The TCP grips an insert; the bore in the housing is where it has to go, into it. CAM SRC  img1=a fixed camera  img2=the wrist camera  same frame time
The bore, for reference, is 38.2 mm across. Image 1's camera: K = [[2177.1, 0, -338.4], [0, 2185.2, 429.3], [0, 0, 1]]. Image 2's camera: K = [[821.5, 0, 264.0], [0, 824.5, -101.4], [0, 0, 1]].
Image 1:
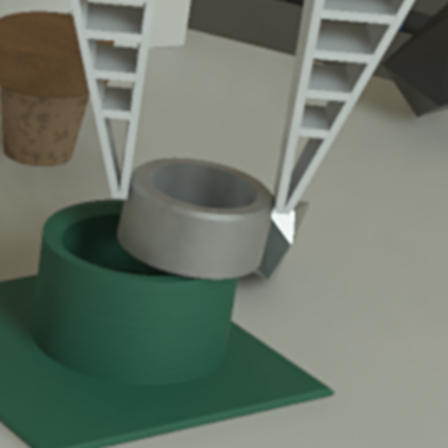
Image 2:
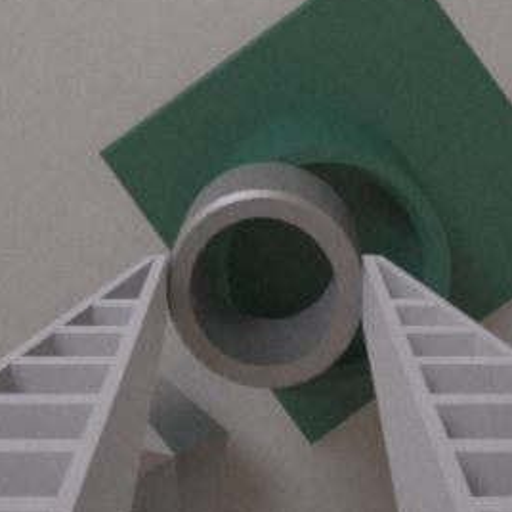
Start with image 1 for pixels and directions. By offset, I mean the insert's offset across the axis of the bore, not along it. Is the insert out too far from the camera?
No
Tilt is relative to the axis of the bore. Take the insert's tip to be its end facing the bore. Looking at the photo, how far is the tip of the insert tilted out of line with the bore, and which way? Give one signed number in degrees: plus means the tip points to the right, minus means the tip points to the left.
-4°
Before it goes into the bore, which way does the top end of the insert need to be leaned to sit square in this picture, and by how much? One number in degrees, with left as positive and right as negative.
4°
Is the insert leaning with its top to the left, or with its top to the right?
Top to the right
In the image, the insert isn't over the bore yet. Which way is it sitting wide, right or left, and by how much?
Right, 11.1 mm
